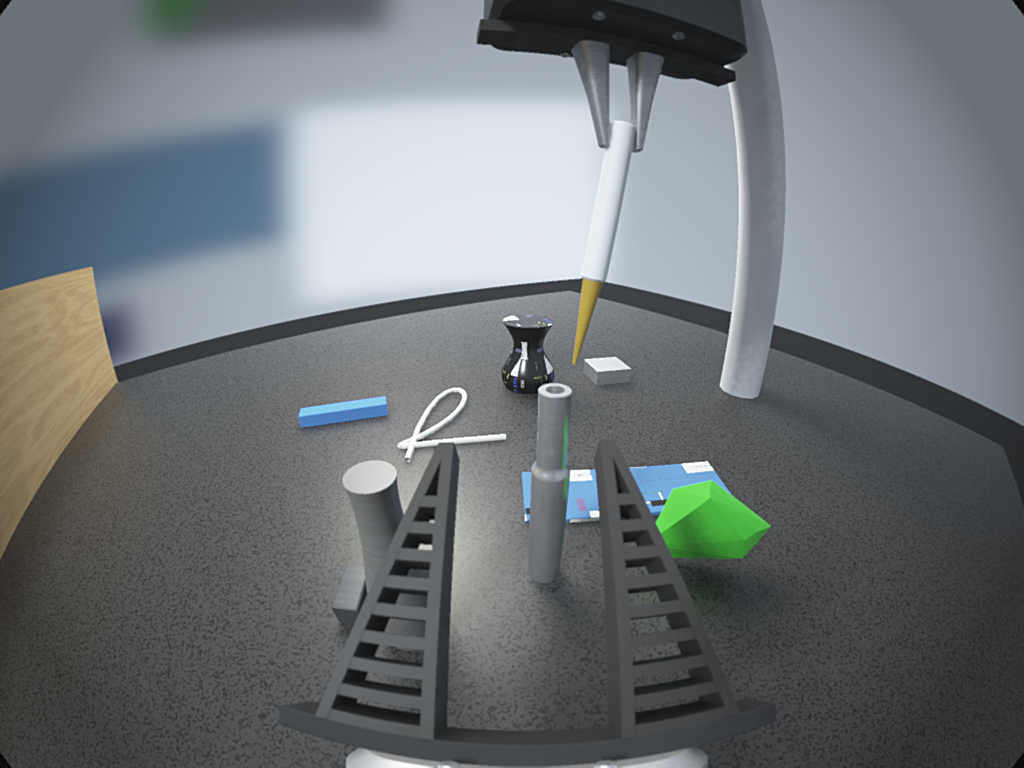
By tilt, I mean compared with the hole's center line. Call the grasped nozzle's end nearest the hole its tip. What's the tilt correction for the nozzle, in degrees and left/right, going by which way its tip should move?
9.7° right

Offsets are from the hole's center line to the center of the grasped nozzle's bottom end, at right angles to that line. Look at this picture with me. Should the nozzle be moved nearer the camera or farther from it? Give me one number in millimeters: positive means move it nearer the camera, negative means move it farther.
+3 mm

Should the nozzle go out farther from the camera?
No

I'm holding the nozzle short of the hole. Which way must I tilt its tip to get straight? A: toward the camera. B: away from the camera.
B

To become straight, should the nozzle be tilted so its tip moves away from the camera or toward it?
It should be tilted so its tip moves away from the camera.

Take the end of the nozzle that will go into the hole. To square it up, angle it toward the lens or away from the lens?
Away from the lens

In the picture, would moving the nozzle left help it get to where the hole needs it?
Yes
